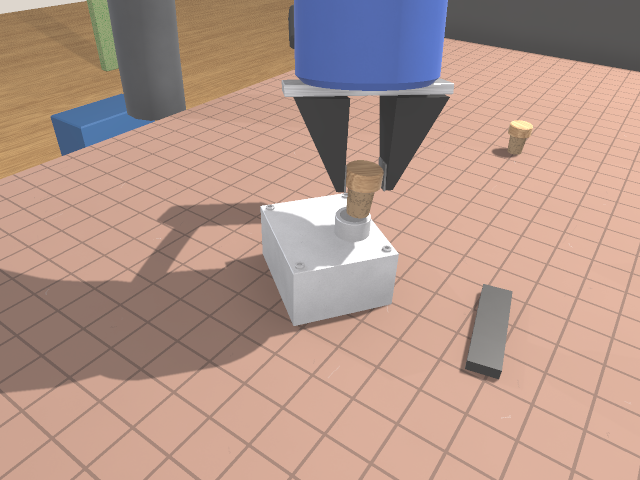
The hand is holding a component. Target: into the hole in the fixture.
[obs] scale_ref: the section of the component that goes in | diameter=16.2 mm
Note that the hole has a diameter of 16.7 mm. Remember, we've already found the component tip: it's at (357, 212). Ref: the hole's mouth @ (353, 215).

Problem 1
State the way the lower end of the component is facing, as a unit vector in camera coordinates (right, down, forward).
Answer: [-0.09, 0.82, 0.57]
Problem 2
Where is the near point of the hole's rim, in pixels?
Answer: (352, 222)
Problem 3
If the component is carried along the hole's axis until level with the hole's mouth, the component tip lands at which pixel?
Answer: (357, 217)
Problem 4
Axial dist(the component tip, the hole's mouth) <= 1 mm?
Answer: No
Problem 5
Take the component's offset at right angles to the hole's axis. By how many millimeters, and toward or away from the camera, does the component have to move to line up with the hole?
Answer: 2.2 mm away from the camera.
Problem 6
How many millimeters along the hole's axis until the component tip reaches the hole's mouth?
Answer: 3.7 mm
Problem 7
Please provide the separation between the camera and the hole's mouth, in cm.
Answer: 31.7 cm
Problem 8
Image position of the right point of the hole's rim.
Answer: (366, 216)
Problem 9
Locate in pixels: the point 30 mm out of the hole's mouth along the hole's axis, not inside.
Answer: (356, 172)
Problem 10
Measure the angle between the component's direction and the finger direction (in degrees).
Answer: 11
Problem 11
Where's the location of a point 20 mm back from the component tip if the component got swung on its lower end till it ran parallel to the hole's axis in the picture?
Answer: (360, 183)
